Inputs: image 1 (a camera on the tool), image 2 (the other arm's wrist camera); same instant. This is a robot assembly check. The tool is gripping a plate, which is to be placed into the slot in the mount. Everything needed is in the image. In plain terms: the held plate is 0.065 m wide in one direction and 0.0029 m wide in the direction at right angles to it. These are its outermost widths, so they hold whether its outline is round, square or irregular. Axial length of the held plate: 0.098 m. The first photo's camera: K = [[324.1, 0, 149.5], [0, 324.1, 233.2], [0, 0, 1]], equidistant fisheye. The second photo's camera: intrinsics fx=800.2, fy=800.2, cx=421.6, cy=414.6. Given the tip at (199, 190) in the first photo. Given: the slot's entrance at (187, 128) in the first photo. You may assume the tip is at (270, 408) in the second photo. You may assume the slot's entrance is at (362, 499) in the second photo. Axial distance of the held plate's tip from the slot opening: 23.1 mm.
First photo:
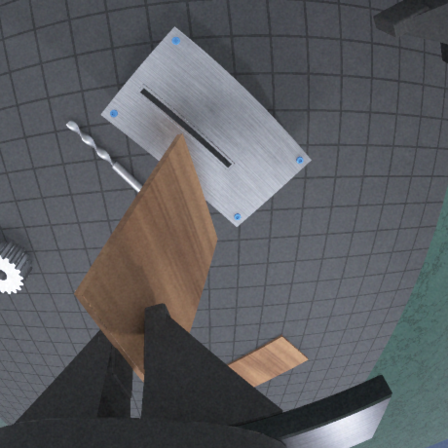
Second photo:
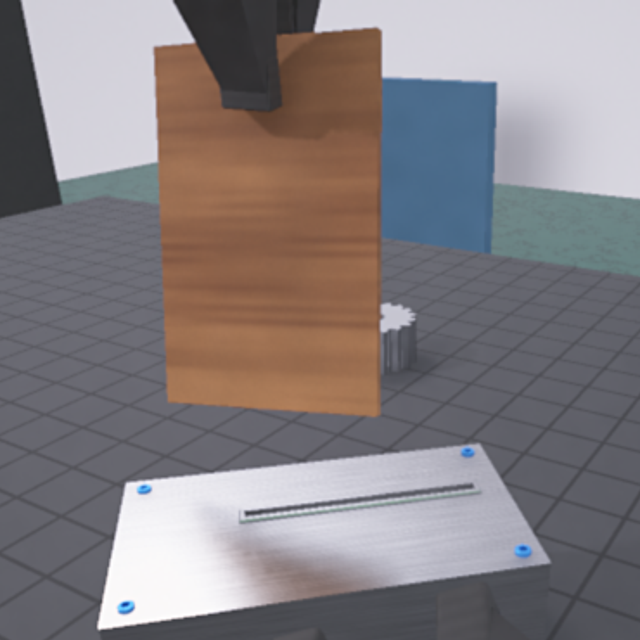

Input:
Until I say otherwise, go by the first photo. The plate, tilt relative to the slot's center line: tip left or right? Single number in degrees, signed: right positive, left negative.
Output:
15
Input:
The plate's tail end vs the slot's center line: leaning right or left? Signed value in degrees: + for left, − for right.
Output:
15
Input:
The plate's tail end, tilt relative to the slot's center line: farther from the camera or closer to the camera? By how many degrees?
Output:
farther, 8 degrees
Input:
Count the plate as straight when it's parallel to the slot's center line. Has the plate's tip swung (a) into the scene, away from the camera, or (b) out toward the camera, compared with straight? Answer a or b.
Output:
b
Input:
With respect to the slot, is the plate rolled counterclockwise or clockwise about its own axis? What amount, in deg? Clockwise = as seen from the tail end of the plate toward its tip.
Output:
clockwise, 31 degrees
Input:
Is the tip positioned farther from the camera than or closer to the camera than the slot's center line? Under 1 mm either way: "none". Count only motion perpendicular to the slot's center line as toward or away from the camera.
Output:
farther
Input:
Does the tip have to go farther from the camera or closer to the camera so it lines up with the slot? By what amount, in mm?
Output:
closer, 28 mm
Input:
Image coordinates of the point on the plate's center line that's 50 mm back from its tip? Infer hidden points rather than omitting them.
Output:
(172, 258)
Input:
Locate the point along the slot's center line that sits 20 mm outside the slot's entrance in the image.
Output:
(188, 137)
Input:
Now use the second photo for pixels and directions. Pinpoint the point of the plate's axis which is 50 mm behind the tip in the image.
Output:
(266, 226)
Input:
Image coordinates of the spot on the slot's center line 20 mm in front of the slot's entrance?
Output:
(359, 436)
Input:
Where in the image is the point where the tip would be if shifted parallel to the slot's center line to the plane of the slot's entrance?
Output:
(277, 479)
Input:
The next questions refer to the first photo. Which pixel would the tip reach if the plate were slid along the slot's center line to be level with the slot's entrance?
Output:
(198, 174)
